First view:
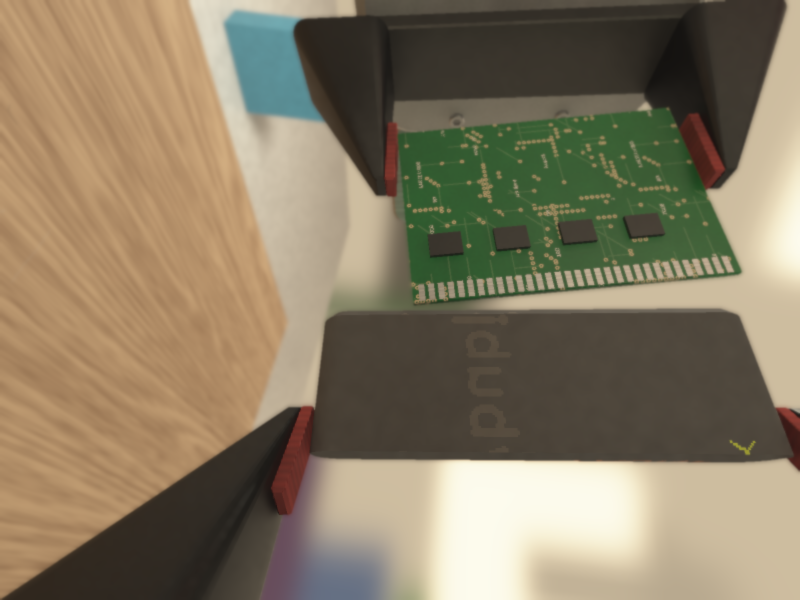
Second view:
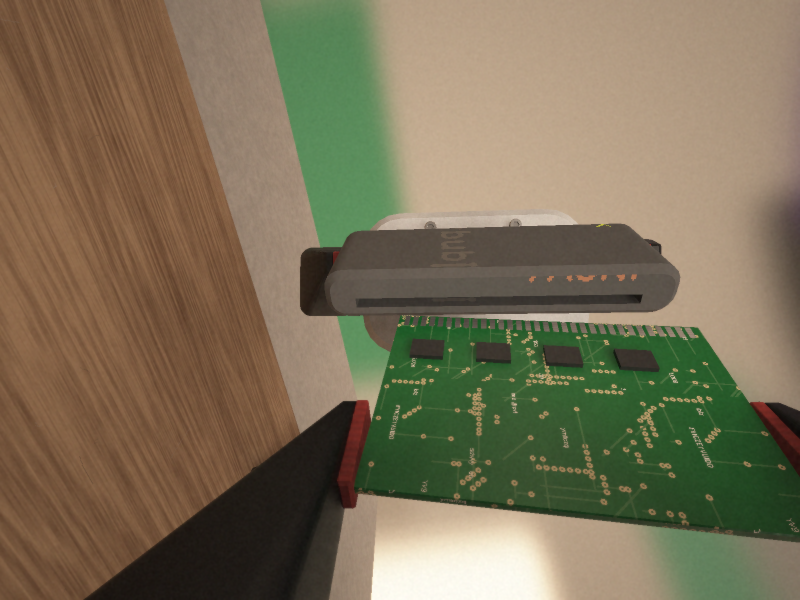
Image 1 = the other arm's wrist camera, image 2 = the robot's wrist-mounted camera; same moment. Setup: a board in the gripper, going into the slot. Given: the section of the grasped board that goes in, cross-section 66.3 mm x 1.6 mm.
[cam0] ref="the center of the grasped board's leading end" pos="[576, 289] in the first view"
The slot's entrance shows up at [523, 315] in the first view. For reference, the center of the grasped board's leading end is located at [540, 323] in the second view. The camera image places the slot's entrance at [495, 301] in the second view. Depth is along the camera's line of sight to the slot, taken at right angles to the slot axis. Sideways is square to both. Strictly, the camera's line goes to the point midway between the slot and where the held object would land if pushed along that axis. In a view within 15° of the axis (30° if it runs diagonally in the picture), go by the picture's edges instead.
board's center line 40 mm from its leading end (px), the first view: [536, 139]
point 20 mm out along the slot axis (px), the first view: [513, 236]
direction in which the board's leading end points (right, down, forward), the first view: [0.08, 0.91, -0.40]
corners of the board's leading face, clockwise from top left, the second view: [405, 314], [691, 326], [689, 332], [406, 320]
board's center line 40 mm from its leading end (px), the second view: [569, 480]
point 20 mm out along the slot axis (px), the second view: [507, 352]
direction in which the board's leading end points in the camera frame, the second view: [0.15, -0.56, 0.81]
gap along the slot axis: 4 mm
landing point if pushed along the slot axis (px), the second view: [537, 314]
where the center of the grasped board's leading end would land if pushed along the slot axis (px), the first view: [579, 307]
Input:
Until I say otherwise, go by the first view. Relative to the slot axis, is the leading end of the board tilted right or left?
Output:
right
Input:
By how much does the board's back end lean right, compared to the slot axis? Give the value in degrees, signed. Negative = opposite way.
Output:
-4
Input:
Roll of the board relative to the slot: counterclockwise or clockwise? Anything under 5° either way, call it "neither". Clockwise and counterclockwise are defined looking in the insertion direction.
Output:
neither
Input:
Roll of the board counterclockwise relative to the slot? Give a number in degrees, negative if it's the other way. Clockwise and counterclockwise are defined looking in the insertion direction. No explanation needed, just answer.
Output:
0
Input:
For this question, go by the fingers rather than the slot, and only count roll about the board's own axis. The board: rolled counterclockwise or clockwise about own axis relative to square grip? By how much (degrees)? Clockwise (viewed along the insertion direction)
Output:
0°
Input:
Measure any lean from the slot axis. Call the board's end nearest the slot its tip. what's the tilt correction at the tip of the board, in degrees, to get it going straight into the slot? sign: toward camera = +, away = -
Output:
+5°
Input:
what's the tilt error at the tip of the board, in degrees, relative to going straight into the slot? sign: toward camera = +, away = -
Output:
-5°
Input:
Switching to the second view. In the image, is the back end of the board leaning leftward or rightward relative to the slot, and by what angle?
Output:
Leftward, 6°
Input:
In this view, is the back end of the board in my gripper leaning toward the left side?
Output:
Yes
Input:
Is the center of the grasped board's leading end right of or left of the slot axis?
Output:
right
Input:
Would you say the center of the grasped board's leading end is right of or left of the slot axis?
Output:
right
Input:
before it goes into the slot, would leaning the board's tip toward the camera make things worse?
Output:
yes
